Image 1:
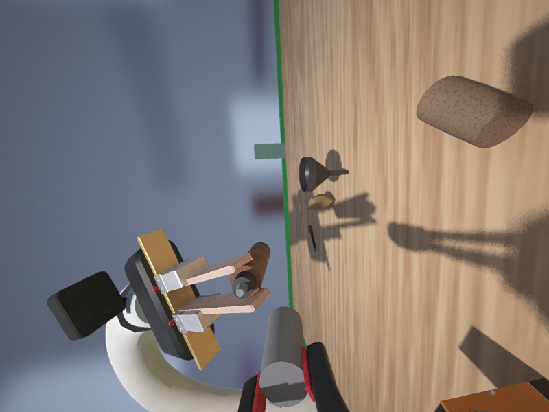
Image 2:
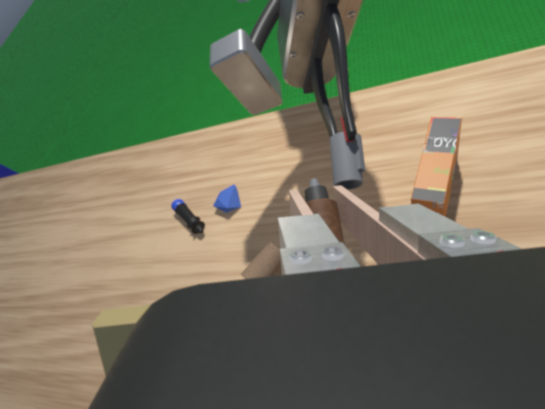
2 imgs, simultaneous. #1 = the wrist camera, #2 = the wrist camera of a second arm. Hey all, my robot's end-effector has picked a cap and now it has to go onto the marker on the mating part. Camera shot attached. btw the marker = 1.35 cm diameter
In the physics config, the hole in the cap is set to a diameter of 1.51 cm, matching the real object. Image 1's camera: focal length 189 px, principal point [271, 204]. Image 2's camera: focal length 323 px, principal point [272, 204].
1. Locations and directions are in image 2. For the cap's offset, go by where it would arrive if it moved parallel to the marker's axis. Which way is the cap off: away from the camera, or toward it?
away

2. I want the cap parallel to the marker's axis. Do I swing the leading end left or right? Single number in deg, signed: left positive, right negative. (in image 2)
-5

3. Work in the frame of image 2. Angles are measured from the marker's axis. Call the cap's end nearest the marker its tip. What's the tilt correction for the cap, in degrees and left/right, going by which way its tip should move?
5° right

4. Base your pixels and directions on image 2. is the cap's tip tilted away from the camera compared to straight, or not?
yes

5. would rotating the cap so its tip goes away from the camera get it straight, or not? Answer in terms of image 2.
no

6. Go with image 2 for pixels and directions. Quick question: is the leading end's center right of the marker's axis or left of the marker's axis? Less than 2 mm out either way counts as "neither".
Right

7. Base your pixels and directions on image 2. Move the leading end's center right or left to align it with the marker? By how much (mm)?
19 mm left
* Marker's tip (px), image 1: [239, 292]
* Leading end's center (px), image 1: [285, 322]
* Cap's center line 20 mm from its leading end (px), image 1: [284, 355]
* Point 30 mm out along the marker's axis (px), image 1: [221, 328]
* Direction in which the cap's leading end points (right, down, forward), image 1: [0.09, -0.09, 0.99]
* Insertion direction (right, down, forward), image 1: [0.06, 0.01, 1.00]
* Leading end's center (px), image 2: [348, 185]
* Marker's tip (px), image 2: [313, 180]
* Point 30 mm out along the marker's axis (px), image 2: [306, 134]
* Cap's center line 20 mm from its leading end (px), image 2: [345, 155]
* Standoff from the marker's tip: 1 mm
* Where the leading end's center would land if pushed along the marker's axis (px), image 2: [348, 187]
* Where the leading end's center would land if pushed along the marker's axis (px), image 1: [285, 320]
